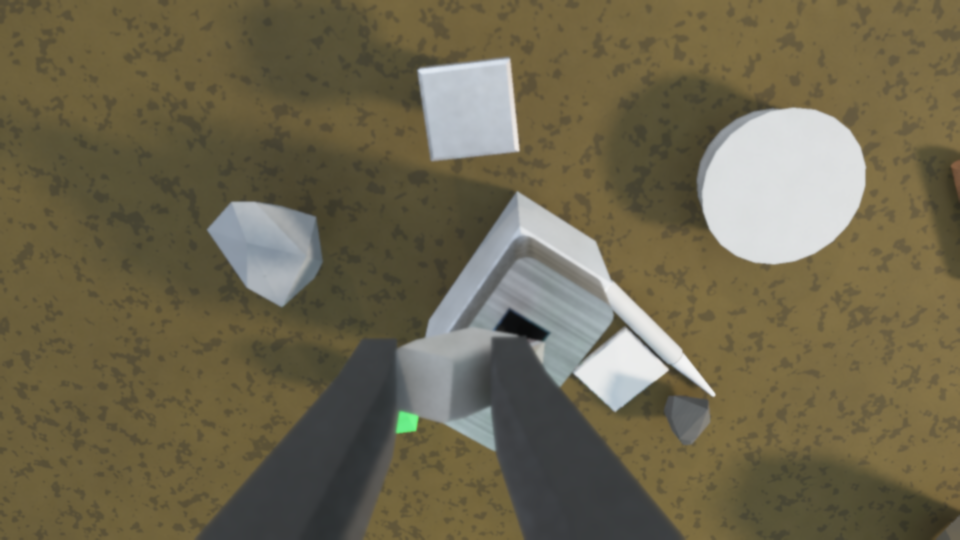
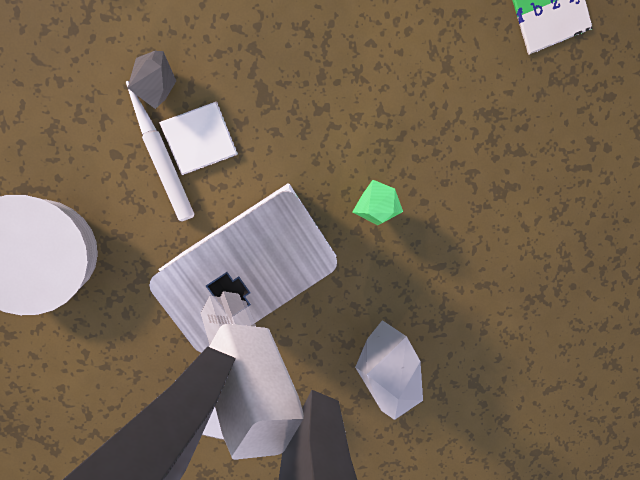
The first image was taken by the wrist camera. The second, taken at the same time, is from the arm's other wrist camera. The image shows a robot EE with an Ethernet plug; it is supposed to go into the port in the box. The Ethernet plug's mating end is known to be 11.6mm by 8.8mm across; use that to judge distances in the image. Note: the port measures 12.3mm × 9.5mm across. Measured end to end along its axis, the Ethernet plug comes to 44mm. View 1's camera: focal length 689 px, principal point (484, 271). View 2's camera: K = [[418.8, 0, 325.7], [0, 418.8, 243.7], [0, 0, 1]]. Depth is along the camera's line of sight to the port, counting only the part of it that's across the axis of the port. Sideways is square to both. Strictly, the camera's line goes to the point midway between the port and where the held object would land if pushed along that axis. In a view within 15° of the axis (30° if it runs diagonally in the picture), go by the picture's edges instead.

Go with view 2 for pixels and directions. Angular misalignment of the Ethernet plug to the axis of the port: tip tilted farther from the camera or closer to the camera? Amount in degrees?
closer, 18°

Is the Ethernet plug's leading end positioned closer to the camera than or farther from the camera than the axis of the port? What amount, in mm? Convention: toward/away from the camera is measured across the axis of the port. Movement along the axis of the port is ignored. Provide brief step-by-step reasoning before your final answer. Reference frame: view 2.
View 2: tip at (223, 306), port at (228, 295)
View 1: tip at (522, 351), port at (521, 331)
Let g be the gap along the axis, d the offset away from view 2's camera, and s the offset to the right in view 2
s ≈ 0.0 mm
In view 2 it looks 3.4 mm out along the axis: 0.29 g + 0.96 d = 3.4
In view 1 it looks 4.8 mm out along the axis: 0.45 g - 0.89 d - 0.09 s = 4.8
Solving: g = 11.1 mm, d = 0.2 mm
So: farther, 0.2 mm

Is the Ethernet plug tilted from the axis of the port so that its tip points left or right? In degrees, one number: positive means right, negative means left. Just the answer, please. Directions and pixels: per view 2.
-29

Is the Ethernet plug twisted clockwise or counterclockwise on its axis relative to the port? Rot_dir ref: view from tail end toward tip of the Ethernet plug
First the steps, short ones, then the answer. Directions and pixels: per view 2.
Across its tip, its midline runs from (204, 303) to (240, 308)
Matched to the port, that would run from (212, 295) to (233, 315)
So it's rolled about 33° counterclockwise
So: counterclockwise

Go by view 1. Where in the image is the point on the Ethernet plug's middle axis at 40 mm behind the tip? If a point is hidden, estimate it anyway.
(432, 380)

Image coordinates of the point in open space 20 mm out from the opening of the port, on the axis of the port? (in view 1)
(523, 369)

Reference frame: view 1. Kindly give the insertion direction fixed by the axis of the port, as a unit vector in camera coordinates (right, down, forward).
[0.02, -0.37, 0.93]

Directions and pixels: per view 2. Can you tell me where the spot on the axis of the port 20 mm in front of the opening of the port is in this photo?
(219, 314)

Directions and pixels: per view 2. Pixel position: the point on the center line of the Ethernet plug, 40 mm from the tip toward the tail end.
(264, 424)

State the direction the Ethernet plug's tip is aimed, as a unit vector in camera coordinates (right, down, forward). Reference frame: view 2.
[-0.41, -0.56, 0.72]

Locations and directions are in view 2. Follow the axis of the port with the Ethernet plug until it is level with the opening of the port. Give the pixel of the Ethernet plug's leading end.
(228, 296)

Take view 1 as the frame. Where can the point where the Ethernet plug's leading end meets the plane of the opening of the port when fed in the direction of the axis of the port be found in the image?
(521, 331)

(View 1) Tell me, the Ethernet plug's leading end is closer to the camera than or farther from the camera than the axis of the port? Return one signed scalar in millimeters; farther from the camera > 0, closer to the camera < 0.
-0.2
